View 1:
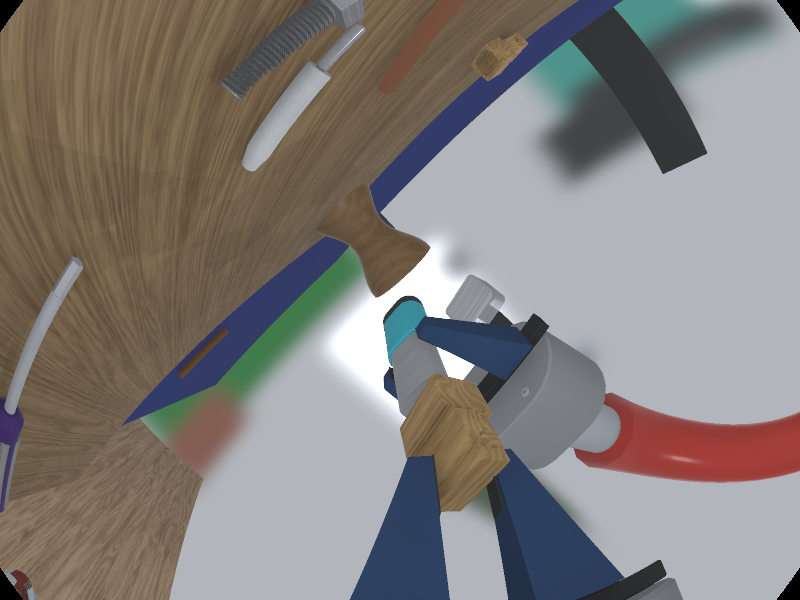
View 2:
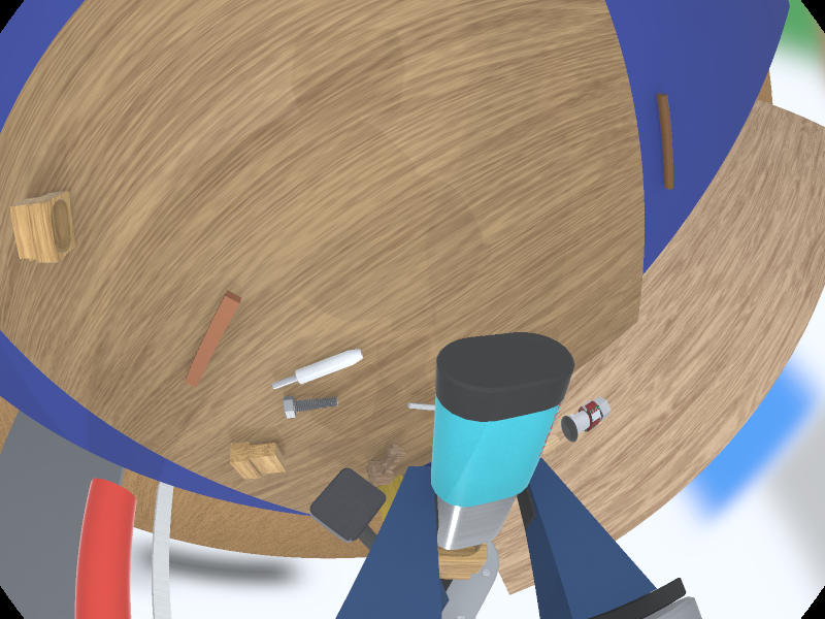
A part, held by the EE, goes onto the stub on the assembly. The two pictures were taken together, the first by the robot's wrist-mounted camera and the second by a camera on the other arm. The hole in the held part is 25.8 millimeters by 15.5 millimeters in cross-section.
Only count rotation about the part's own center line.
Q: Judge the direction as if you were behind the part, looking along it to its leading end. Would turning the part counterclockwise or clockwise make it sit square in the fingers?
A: counterclockwise
